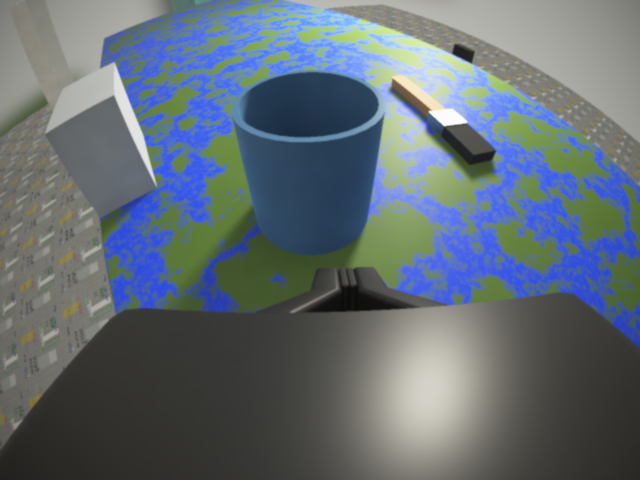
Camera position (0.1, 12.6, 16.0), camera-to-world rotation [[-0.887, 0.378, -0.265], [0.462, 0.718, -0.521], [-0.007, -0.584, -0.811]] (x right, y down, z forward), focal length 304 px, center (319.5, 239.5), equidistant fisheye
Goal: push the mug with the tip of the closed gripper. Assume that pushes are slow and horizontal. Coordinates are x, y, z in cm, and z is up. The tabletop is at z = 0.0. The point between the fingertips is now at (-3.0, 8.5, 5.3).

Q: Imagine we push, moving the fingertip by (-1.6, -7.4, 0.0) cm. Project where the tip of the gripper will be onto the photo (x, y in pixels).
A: (300, 169)

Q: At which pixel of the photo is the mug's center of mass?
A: (315, 163)

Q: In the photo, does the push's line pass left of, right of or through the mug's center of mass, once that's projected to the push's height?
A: Left of it

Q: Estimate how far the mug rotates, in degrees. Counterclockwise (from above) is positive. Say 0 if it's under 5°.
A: -6

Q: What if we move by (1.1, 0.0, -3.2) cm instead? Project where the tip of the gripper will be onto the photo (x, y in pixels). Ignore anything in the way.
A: (319, 333)

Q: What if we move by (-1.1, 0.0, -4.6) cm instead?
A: (356, 323)
